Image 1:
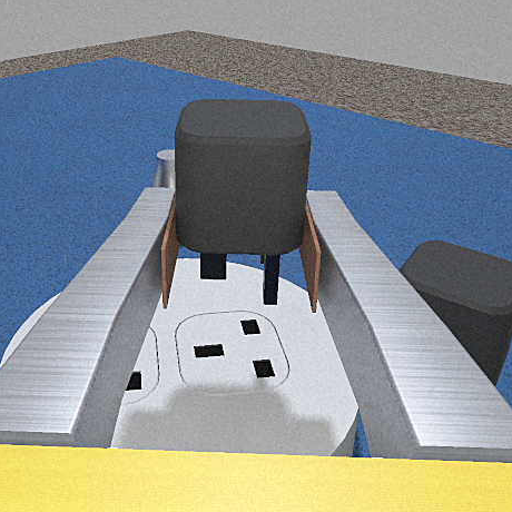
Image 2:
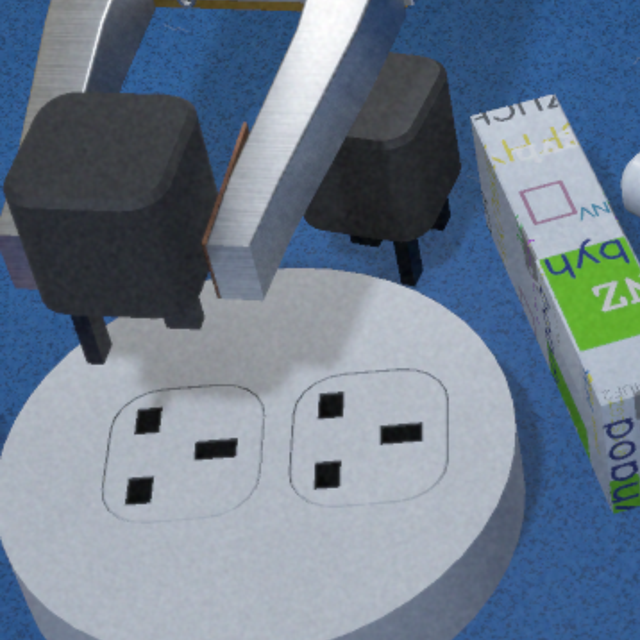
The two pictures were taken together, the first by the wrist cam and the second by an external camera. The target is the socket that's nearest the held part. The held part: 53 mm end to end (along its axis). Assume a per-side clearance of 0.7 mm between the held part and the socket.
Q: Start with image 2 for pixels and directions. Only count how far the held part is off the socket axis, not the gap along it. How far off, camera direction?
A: 7.8 mm too far from the camera.
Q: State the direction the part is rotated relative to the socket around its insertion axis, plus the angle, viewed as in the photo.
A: clockwise, 11°
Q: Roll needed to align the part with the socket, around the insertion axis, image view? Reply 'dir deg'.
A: ccw 11
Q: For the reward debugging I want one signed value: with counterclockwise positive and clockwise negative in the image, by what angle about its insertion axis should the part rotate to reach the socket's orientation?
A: 11°
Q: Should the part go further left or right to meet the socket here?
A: left
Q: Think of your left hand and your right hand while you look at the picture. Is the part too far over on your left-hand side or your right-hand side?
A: It's too far over on the right-hand side.
